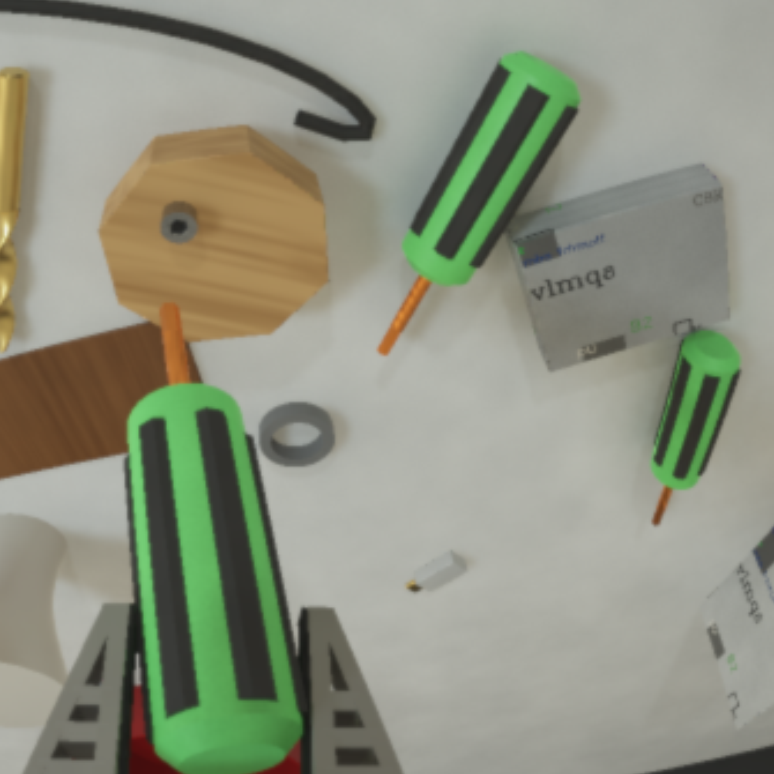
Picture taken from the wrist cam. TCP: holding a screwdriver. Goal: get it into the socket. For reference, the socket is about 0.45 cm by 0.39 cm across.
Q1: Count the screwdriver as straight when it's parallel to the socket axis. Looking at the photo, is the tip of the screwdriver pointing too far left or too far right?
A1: It's pointing too far left.

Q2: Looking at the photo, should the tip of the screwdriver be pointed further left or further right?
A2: It should be pointed further right.

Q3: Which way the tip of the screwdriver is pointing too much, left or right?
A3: It points too much to the left.

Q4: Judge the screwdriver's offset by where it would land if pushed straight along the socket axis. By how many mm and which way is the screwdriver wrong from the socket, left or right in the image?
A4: 1 mm left

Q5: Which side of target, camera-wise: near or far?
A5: Far.

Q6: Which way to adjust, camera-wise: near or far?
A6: Near.

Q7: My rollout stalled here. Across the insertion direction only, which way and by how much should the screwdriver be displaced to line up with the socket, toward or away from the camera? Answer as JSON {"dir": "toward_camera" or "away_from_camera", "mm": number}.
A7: {"dir": "toward_camera", "mm": 5}
